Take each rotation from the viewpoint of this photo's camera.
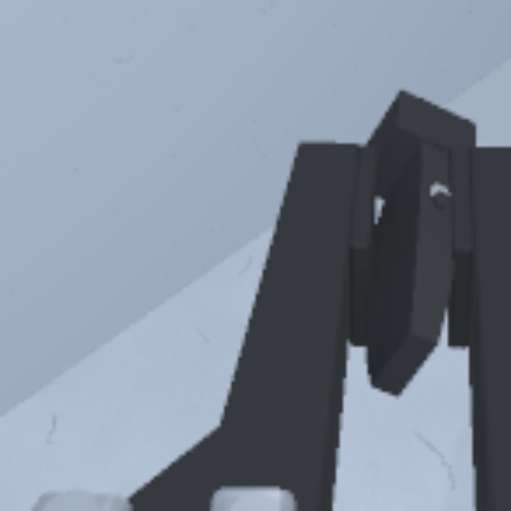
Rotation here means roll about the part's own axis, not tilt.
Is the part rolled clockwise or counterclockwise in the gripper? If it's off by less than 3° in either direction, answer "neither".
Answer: clockwise
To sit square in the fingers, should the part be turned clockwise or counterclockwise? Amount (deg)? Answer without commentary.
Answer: 26° counterclockwise
